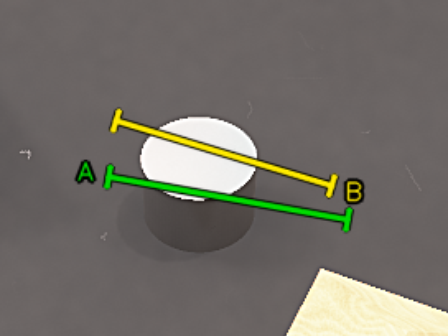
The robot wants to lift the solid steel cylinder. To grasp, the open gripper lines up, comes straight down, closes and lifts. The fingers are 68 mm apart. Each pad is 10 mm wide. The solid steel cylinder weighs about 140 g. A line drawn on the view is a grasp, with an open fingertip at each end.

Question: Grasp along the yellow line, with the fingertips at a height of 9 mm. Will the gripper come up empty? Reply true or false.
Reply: true
